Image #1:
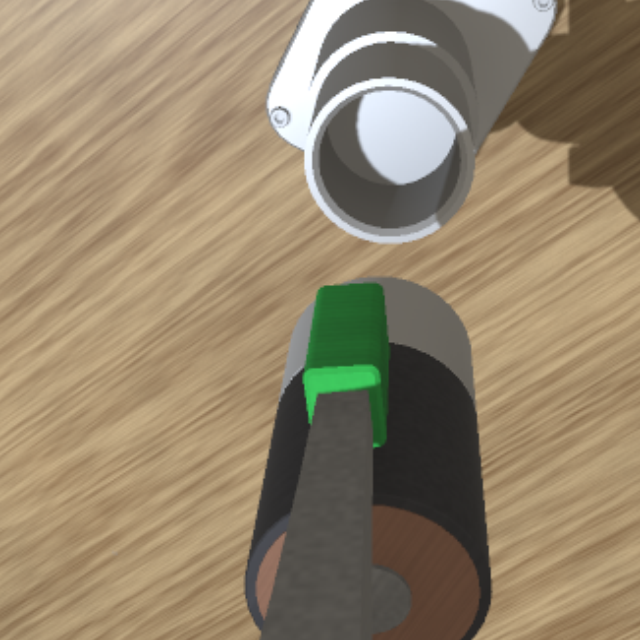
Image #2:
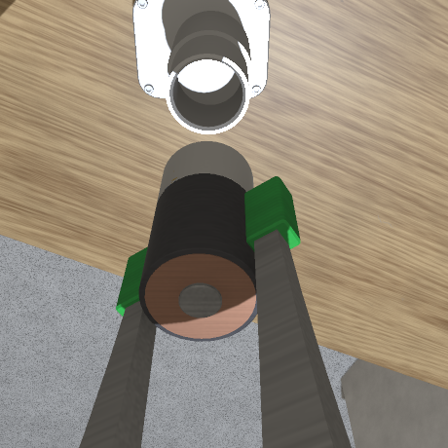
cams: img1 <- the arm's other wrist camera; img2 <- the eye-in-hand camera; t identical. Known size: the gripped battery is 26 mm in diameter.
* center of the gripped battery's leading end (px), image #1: (380, 358)
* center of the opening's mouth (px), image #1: (389, 164)
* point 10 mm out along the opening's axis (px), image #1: (388, 182)
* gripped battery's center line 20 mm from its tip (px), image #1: (376, 436)
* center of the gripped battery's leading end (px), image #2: (207, 181)
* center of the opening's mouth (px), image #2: (207, 95)
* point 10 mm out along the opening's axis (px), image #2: (206, 105)
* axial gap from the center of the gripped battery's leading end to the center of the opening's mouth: 72.0 mm
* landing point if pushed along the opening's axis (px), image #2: (213, 92)
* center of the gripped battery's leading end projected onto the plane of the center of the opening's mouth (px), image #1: (389, 177)
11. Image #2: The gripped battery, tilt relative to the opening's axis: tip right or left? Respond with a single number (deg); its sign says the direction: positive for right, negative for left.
0.0
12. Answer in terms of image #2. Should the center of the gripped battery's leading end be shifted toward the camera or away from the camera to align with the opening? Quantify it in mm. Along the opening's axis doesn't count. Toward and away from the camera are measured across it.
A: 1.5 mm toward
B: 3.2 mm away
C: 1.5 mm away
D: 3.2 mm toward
C
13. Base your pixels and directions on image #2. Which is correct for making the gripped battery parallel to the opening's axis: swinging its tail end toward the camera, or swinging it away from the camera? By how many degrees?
0.0 degrees
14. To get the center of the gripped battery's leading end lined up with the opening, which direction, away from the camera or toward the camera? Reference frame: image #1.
toward
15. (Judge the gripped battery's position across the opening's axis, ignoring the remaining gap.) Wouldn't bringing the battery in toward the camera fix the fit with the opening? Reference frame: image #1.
Yes
